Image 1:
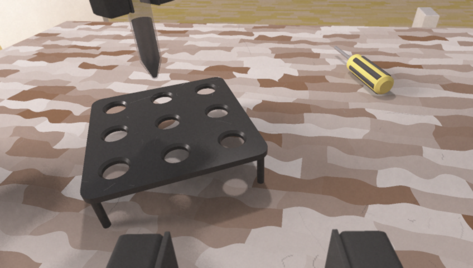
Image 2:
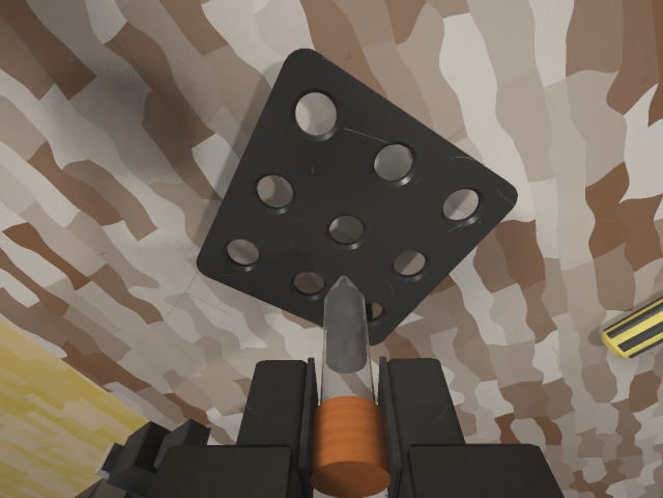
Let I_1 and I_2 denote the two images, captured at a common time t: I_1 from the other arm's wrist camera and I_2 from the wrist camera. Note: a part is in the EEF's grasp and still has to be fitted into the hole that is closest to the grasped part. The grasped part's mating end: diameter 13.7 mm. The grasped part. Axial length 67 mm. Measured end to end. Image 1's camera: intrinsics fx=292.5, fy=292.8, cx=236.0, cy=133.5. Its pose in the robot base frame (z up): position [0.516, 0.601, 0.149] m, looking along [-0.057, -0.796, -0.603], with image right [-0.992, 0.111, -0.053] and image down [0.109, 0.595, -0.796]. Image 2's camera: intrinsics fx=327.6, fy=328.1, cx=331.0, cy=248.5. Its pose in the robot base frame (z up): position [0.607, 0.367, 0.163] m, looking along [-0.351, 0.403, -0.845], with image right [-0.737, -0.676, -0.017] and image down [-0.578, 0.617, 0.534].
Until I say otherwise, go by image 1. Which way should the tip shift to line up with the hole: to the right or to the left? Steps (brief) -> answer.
Tip at [155, 77], hole at [167, 121]
Gap along the axis ≈ 35.5 mm
Pushed straight in, it lands at [165, 122]
Its miss has a component of 2.3 px to the left
Scale that way ≈ 1.4 px/mm
Offset = 2.3 / 1.4 = 1.6 mm
Answer: right
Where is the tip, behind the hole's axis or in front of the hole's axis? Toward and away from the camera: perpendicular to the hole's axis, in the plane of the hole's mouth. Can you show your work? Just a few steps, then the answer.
Image 1: tip at [155, 77], hole at [167, 121]
Image 2: tip at [343, 279], hole at [346, 232]
Let g be the gap along the axis, d the offset away from image 1's camera, and s the offset to the right in image 1
s ≈ -1.6 mm
In image 1 it looks 29.4 mm out along the axis: 0.84 g + 0.54 d = 29.4
In image 2 it looks 17.3 mm out along the axis: 0.49 g - 0.72 d + 0.49 s = 17.3
Solving: g = 35.6 mm, d = -0.9 mm
Answer: in front
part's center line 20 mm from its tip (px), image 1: [148, 48]
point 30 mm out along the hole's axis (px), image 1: [159, 84]
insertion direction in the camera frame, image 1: [0.05, 0.80, 0.60]
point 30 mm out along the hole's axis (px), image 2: [348, 270]
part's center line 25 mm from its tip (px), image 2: [345, 328]
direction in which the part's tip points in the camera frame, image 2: [0.01, -0.54, 0.84]
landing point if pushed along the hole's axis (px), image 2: [342, 232]
